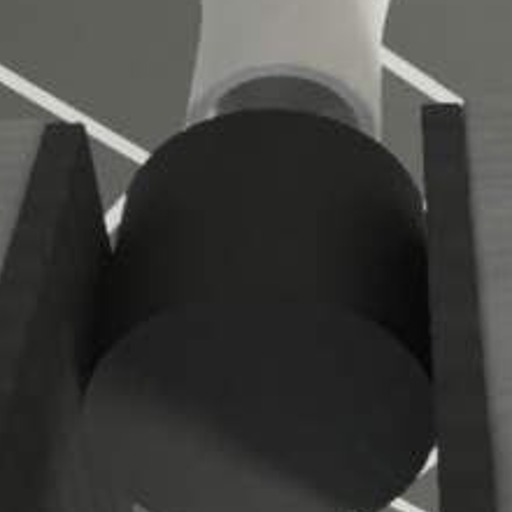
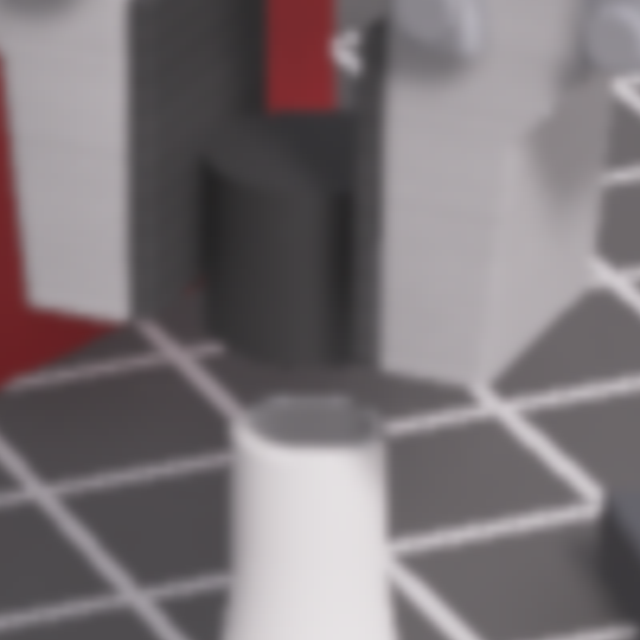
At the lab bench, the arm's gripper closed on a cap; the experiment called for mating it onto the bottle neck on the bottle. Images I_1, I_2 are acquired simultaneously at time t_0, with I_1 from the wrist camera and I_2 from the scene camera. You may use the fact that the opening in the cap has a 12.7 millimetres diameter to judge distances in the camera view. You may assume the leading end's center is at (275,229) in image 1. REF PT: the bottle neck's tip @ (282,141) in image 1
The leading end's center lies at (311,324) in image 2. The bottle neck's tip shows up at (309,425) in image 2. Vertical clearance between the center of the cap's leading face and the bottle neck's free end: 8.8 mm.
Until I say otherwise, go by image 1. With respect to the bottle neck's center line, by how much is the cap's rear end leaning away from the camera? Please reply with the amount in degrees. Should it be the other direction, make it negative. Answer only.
-0.1
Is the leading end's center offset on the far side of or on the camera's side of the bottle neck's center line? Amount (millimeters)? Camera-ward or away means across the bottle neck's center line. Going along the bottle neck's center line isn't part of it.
Camera's side, 0.2 mm
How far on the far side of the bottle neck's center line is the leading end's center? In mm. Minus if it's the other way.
-0.2
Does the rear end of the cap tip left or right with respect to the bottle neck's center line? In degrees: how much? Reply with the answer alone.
Right, 0.4°
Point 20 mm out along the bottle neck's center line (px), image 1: (264,371)
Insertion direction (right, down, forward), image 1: [-0.03, -0.57, 0.82]
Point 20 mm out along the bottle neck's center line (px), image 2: (311,196)
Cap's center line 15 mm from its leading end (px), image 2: (313,151)
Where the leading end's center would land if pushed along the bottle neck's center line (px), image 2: (310,424)
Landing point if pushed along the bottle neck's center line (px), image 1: (282,139)
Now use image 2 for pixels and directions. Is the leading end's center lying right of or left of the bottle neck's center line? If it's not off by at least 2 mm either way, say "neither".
neither
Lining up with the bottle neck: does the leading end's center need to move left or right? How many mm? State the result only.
Left, 0.1 mm
